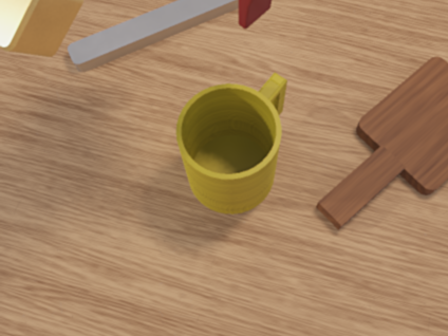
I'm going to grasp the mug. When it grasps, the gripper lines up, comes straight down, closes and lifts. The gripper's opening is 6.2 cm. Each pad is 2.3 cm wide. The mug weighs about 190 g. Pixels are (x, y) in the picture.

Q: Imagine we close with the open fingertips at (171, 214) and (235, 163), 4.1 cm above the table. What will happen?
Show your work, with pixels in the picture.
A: Way in: clear.
The fingers overlap it by 4.3 cm from their tips.
Width at the pads: 0.8 cm
Once gripped, the pads press on it about 5° from head-on.
Weight: about 190 g
Center of mass: (235, 150), 4.0 cm horizontally from the middle of where it's gripped
The pads can hold that.
Answer: It's held firmly, and lifts cleanly.
